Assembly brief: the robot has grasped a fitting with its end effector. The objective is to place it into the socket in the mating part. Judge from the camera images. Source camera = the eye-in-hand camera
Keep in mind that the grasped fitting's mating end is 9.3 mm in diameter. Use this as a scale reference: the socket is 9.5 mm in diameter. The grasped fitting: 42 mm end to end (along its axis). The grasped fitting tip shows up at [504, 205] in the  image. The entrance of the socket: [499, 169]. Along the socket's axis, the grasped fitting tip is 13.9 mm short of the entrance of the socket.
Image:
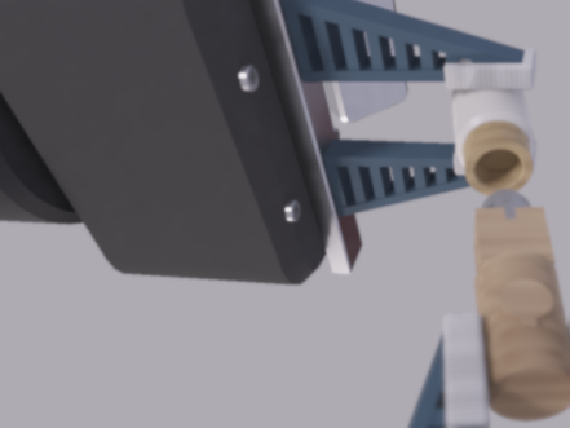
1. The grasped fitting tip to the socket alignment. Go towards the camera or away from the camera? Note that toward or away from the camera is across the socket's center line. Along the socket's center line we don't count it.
Away
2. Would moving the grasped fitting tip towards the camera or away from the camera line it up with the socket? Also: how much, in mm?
Away, 2 mm
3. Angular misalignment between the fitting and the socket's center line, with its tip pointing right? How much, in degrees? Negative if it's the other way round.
0.3
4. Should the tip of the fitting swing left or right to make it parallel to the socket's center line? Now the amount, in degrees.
Left, 0.3°
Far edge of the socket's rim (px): [501, 188]
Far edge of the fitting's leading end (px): [506, 220]
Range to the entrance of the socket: 13.1 cm
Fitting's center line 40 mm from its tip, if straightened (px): [532, 387]
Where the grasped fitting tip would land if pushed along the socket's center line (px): [497, 161]
